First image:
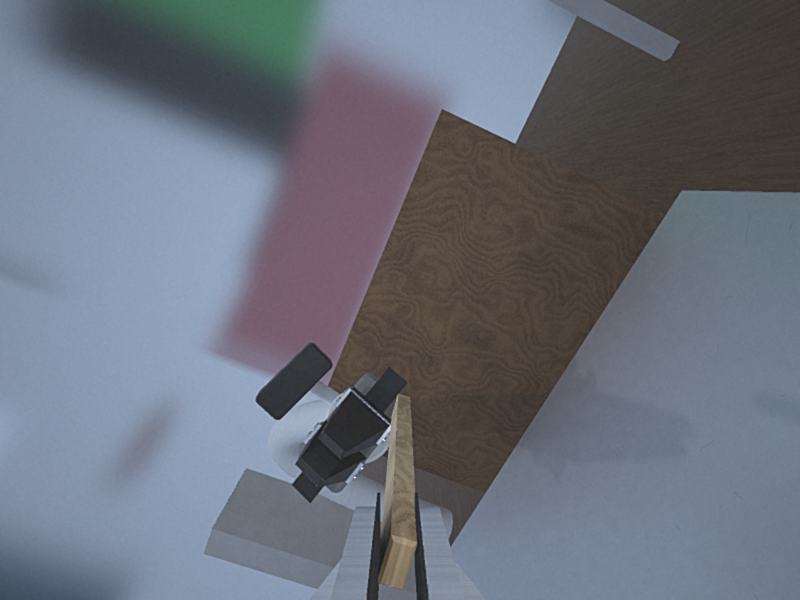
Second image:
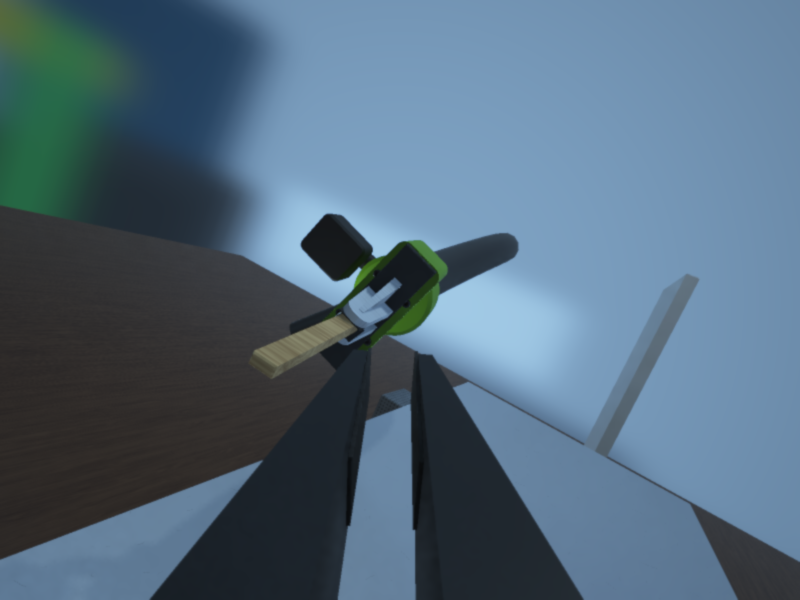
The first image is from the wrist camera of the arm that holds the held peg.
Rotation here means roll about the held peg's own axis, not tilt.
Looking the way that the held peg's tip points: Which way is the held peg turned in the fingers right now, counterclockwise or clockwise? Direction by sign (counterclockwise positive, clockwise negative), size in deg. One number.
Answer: -16

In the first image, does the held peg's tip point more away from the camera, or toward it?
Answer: Away

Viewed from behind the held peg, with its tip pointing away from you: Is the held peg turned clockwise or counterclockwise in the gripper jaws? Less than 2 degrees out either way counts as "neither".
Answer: Clockwise
